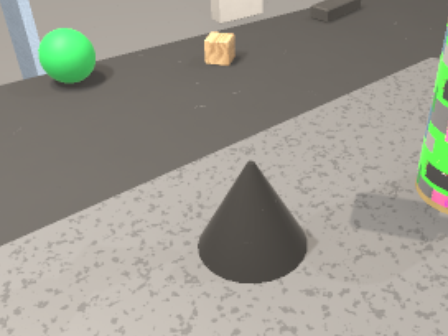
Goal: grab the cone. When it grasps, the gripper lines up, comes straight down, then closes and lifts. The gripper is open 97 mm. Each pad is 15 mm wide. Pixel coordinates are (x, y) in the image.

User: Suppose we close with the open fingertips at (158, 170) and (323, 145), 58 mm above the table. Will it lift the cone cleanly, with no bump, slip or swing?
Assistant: No.
